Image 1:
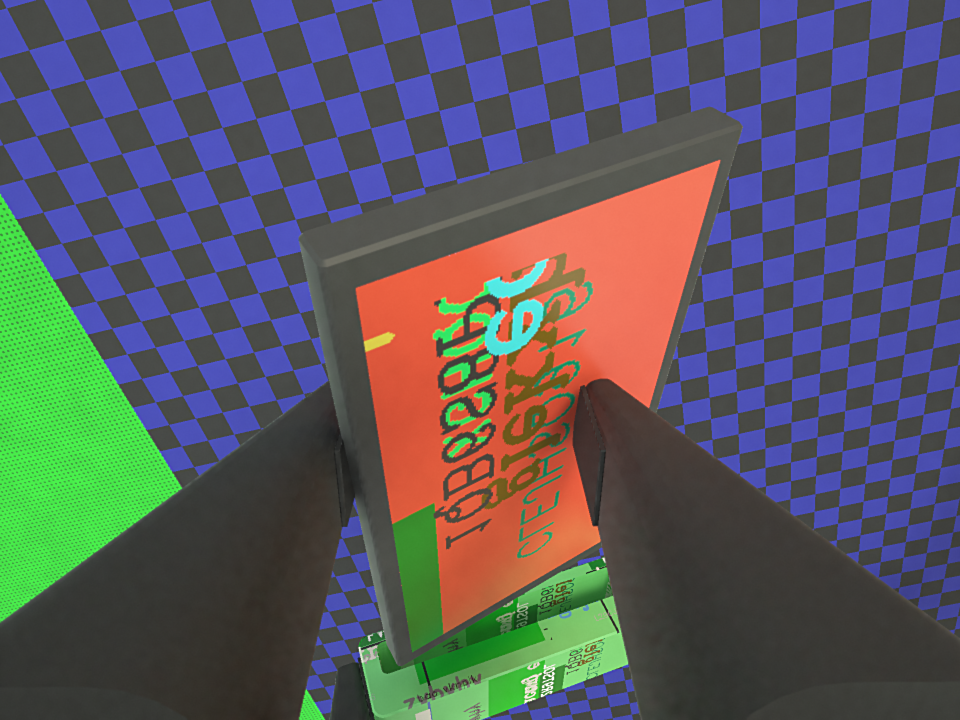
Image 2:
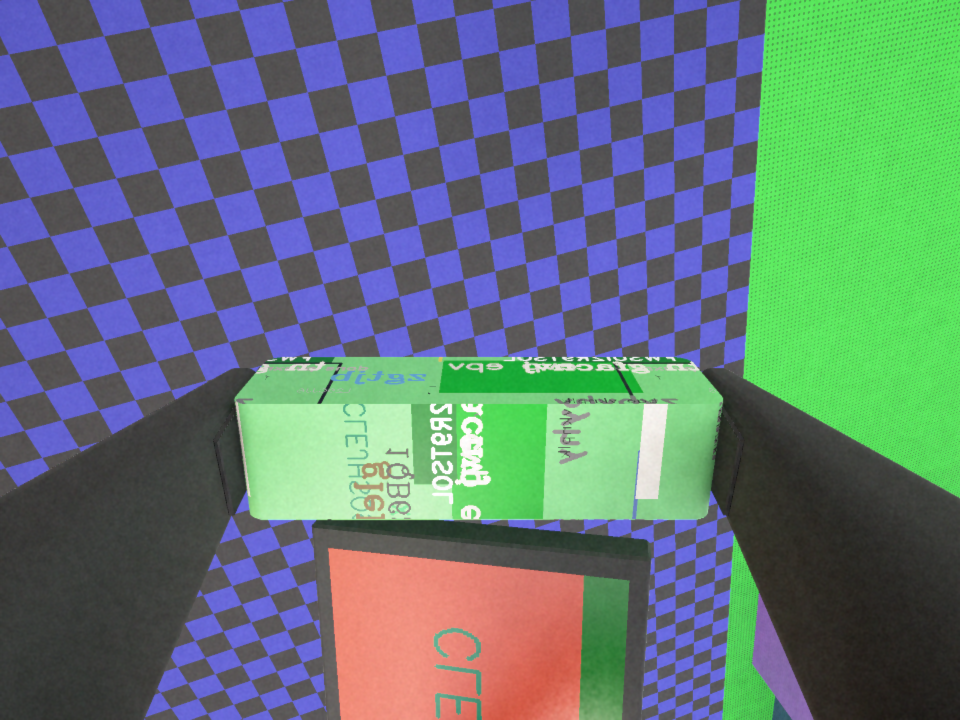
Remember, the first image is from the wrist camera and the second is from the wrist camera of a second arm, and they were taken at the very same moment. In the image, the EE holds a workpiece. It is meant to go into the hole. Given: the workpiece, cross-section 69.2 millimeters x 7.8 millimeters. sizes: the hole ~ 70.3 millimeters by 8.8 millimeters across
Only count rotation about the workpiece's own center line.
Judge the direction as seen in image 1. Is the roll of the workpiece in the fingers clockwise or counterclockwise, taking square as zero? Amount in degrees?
counterclockwise, 31°
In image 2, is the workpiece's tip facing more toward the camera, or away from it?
toward
